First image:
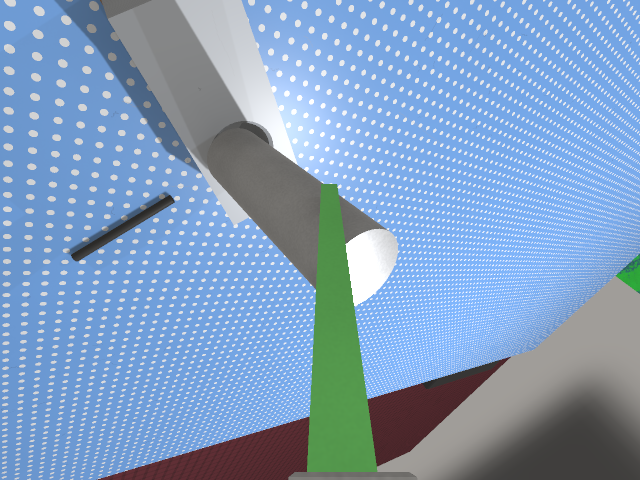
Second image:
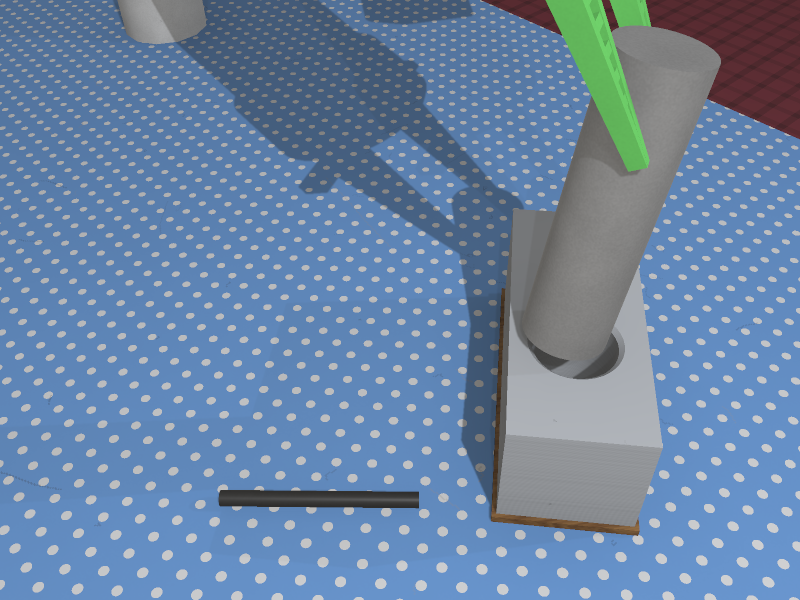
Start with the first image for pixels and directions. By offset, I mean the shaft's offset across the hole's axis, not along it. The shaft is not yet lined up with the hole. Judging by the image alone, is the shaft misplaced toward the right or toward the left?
Toward the left
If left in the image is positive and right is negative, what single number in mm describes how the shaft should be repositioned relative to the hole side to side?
-4 mm
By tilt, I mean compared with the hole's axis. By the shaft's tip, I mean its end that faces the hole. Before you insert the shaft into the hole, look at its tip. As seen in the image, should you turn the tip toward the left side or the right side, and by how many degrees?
The right side, 9 degrees
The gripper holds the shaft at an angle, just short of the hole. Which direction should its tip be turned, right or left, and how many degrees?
Right, 9 degrees
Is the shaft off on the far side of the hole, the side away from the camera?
No
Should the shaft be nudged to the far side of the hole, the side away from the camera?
Yes
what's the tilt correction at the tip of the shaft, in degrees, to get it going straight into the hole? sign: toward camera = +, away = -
+5°
